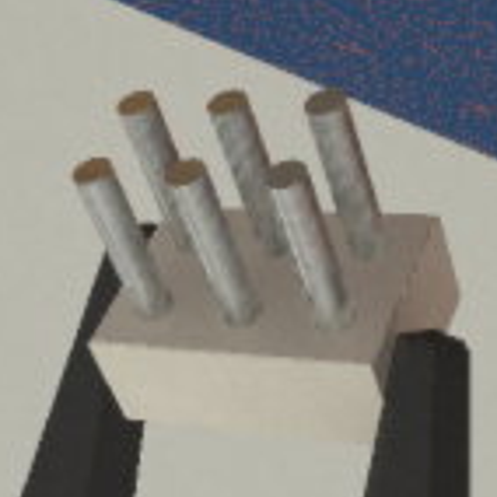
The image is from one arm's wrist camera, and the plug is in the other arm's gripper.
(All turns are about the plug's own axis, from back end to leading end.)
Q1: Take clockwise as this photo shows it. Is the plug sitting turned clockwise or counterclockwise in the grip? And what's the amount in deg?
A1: counterclockwise, 19 degrees

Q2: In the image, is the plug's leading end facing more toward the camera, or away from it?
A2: toward
